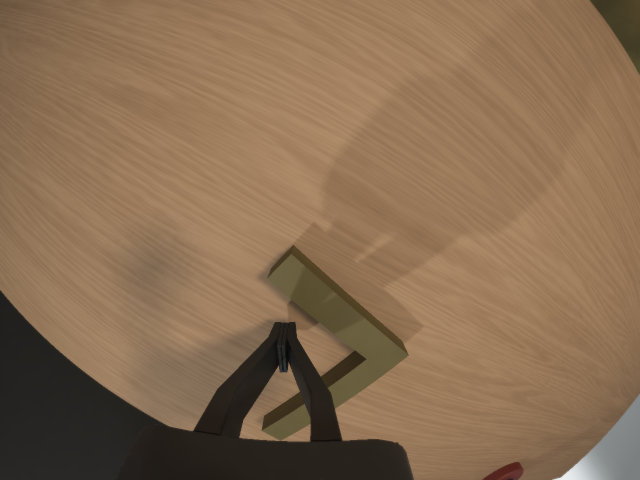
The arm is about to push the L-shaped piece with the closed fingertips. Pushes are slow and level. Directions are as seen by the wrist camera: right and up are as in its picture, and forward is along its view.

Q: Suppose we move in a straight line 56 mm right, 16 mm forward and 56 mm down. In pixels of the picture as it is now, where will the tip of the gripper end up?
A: [361, 392]

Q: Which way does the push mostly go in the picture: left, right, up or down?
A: right

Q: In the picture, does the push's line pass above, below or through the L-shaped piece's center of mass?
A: Through it

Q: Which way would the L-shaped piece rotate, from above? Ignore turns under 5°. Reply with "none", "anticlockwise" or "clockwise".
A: none

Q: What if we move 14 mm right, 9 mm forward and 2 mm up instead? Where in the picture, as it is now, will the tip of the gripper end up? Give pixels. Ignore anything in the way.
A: [307, 329]

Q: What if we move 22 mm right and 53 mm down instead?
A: [319, 401]

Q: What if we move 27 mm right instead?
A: [326, 335]
